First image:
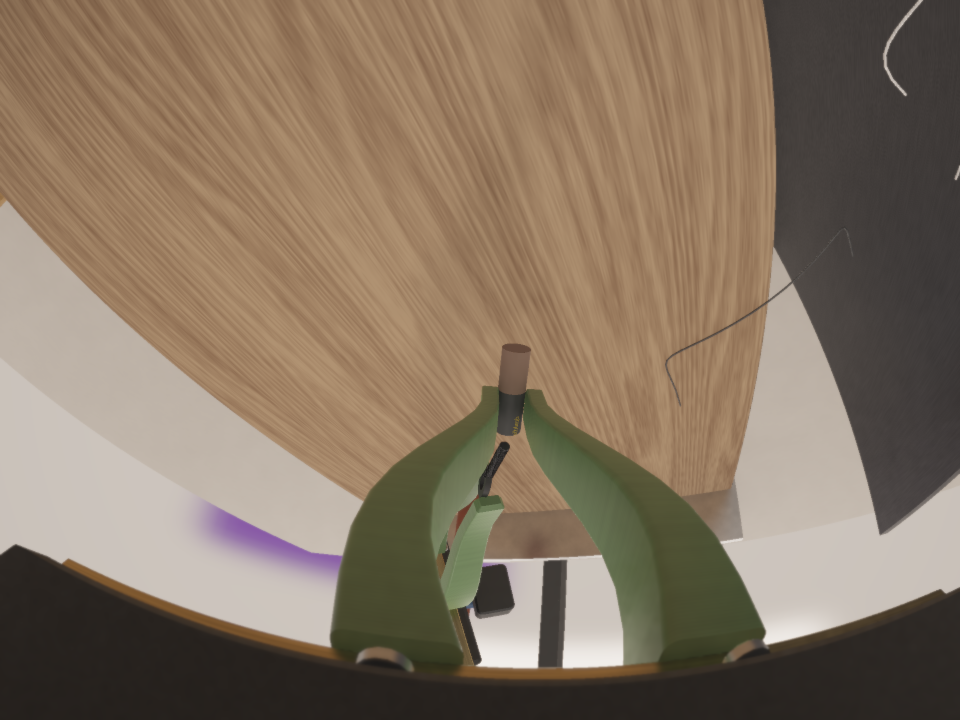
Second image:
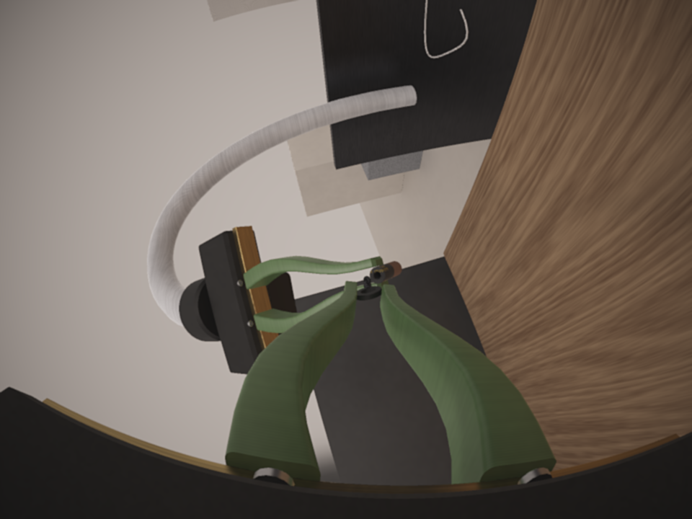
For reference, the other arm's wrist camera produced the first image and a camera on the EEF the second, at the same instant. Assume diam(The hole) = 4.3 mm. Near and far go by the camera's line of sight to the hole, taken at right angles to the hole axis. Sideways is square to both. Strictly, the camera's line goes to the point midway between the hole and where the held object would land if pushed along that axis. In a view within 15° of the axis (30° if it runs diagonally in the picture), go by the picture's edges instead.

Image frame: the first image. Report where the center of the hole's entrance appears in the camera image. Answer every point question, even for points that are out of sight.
(507, 429)

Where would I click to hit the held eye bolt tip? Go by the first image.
(505, 445)

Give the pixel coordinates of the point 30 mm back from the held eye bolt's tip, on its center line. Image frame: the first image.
(482, 486)

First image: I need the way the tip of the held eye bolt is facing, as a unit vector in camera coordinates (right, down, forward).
[0.26, -0.69, -0.68]

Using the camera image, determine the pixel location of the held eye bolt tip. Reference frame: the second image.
(366, 279)

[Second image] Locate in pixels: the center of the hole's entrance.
(377, 275)

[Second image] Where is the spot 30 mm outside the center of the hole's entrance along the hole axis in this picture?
(353, 284)

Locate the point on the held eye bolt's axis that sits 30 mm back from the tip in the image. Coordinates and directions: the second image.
(368, 295)

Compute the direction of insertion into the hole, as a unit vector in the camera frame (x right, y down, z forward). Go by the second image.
[0.46, -0.10, 0.88]

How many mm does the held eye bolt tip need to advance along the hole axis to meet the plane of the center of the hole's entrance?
4 mm

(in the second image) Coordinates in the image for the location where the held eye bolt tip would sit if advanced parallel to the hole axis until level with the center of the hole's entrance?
(369, 278)

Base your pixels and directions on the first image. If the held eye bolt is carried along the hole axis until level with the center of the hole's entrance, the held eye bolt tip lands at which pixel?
(506, 436)

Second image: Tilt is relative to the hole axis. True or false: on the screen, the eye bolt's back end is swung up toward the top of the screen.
False

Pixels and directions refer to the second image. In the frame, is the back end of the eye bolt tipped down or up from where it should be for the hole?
down

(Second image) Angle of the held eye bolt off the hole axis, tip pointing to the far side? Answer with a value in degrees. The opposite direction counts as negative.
22

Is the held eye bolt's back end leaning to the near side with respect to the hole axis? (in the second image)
Yes

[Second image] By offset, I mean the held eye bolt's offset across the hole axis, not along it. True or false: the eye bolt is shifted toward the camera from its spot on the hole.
False

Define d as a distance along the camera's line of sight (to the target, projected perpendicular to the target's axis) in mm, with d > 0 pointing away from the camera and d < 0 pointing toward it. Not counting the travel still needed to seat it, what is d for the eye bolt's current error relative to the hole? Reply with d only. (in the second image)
5

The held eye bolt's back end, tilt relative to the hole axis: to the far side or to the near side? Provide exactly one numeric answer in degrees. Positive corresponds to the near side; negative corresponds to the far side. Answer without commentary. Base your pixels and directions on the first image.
-23

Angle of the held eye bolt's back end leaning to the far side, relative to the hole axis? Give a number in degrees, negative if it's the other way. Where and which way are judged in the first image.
23
